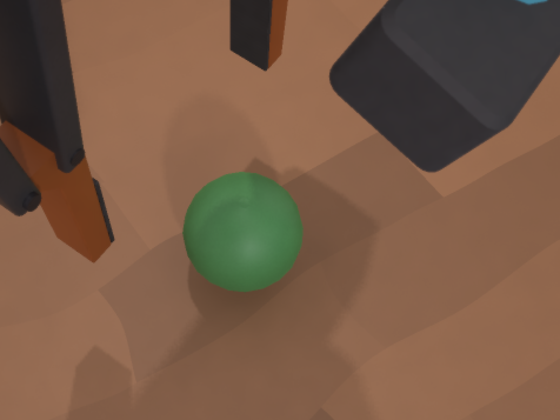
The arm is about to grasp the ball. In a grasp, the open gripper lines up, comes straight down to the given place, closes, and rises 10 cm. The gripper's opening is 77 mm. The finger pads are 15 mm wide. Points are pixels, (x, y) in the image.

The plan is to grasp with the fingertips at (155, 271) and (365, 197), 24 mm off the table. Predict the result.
It's held firmly, and lifts cleanly.
